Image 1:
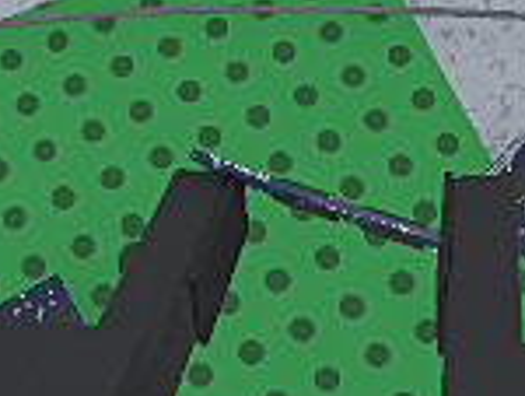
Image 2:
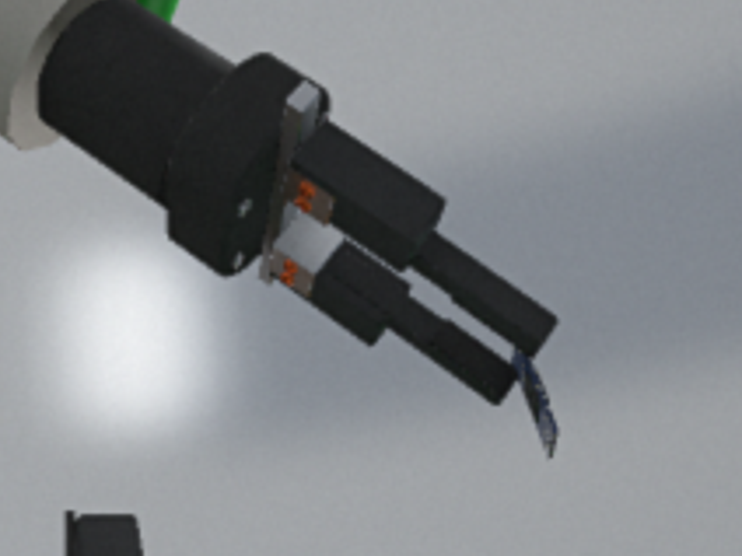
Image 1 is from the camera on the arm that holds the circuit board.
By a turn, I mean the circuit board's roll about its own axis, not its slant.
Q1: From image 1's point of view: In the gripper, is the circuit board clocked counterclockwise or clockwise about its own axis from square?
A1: clockwise
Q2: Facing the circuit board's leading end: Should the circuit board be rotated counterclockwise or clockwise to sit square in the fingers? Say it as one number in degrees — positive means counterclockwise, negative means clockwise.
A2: -17
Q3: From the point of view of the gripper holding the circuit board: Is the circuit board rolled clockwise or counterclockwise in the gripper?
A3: clockwise
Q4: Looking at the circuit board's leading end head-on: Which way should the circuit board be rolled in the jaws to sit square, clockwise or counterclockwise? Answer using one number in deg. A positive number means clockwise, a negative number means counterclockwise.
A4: +17
